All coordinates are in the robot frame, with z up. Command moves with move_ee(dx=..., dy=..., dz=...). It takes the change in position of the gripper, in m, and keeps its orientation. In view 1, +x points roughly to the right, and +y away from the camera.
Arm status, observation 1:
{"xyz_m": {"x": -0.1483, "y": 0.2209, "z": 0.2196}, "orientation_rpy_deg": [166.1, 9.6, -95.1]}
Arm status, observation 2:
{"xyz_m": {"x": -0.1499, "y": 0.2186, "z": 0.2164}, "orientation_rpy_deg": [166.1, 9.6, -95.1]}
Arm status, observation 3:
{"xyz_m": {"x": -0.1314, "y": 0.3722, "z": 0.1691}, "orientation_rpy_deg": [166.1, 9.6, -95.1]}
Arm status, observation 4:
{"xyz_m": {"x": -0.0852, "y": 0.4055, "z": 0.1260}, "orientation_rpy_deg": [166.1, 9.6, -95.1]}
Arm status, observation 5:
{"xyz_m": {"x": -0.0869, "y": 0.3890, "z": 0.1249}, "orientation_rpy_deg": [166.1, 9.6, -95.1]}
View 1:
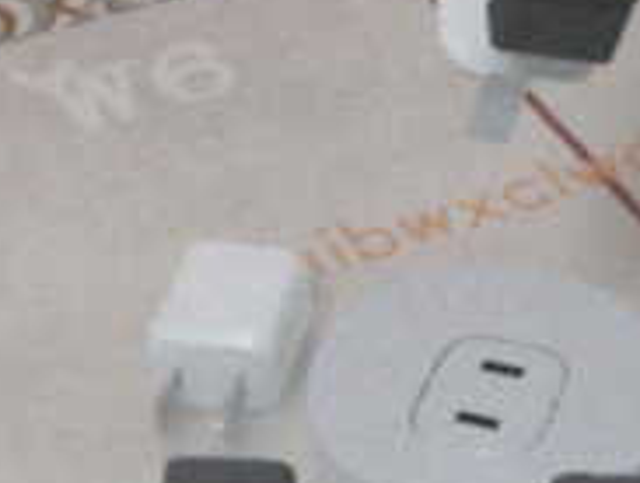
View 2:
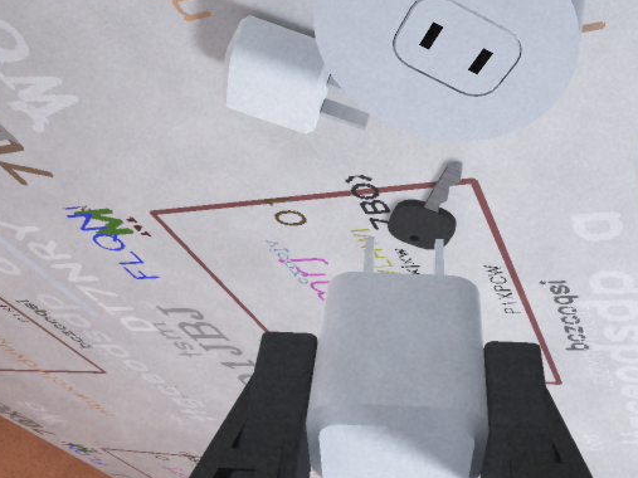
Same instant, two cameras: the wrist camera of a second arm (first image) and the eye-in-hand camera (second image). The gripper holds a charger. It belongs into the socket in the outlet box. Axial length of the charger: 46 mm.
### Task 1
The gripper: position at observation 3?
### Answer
{"x": -0.1314, "y": 0.3722, "z": 0.1691}
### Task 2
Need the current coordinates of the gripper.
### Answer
{"x": -0.0869, "y": 0.3890, "z": 0.1249}
